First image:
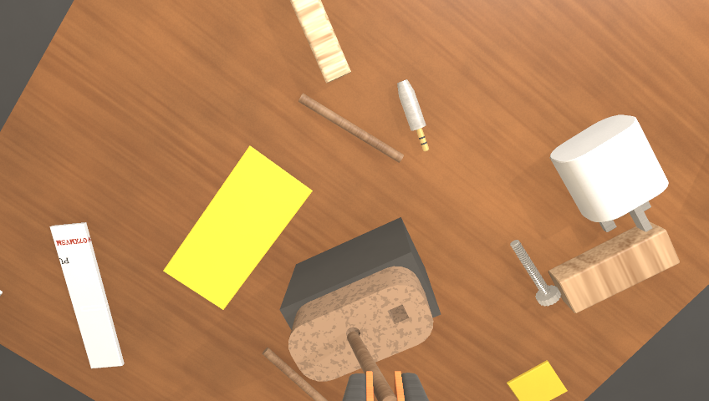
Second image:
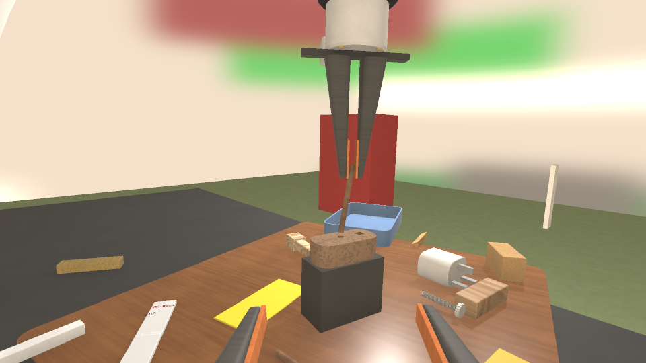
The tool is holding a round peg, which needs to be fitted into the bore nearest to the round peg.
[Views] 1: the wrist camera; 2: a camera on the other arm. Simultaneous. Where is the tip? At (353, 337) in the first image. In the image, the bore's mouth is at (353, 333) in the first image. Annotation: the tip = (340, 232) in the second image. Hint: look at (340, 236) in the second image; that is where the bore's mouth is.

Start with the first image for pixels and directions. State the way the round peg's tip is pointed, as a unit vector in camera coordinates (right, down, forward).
[-0.18, 0.00, 0.98]

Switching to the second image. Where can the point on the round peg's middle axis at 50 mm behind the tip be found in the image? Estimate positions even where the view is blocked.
(349, 182)

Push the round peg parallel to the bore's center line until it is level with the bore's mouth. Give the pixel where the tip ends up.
(340, 236)

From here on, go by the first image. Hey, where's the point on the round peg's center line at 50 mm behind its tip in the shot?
(377, 381)

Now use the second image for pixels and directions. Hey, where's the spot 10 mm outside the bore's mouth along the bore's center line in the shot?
(341, 226)

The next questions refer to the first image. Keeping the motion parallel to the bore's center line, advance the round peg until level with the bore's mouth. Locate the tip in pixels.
(353, 332)

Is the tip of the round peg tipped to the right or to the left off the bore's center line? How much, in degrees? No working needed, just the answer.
Left, 10 degrees

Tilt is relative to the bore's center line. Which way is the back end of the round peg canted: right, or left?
It's canted right.

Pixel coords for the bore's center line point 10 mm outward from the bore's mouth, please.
(352, 345)

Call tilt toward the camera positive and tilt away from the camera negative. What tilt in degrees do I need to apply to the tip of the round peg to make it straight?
+15°

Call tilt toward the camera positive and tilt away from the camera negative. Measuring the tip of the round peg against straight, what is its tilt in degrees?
-15°
